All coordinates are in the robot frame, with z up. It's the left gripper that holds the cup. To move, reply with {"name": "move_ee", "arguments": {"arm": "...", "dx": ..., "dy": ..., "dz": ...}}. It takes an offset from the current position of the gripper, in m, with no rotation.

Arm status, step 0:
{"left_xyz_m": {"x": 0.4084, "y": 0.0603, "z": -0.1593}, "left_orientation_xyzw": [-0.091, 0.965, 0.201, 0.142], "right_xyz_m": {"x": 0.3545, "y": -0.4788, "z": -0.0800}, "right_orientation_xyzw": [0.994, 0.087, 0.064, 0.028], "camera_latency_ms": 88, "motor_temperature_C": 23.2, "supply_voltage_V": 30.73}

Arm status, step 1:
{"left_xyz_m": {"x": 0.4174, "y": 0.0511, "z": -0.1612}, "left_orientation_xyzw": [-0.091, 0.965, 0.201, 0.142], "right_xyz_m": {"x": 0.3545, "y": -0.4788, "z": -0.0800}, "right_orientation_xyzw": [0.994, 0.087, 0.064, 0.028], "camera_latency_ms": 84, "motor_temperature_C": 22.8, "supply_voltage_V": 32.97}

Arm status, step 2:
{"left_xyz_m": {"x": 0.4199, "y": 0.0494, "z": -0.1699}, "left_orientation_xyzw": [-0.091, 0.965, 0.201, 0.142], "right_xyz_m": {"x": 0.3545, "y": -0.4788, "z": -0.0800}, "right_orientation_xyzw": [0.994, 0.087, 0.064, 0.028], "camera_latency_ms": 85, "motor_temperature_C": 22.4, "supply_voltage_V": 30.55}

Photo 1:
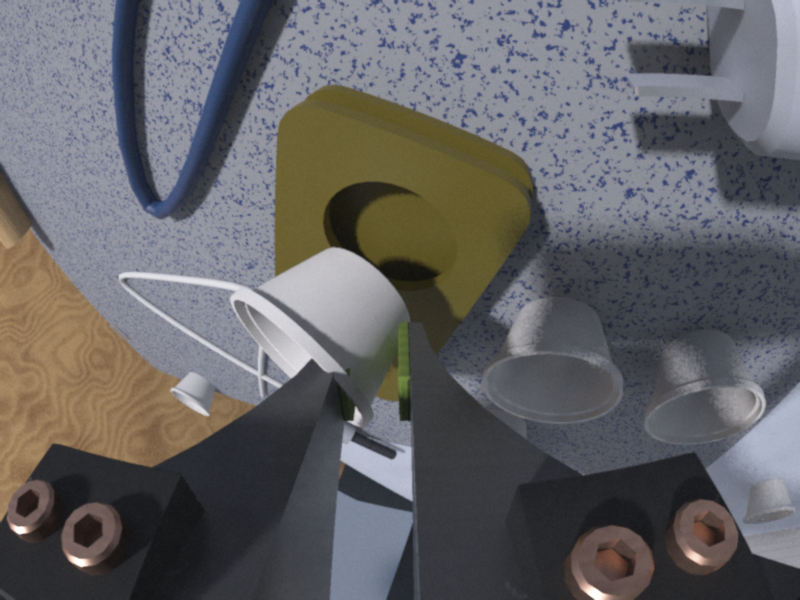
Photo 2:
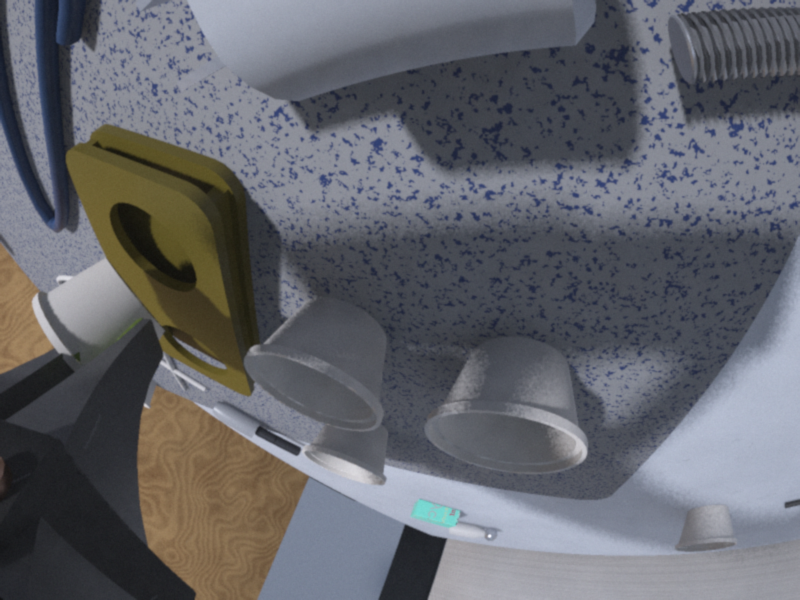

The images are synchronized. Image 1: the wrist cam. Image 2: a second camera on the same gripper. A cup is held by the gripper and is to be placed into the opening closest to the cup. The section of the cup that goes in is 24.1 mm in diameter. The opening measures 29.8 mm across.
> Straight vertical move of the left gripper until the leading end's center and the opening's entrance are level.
{"name": "move_ee", "arguments": {"arm": "left", "dx": 0.0000, "dy": 0.0000, "dz": -0.0095}}

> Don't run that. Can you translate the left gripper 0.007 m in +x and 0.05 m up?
{"name": "move_ee", "arguments": {"arm": "left", "dx": 0.0070, "dy": 0.0000, "dz": 0.0500}}

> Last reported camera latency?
85 ms
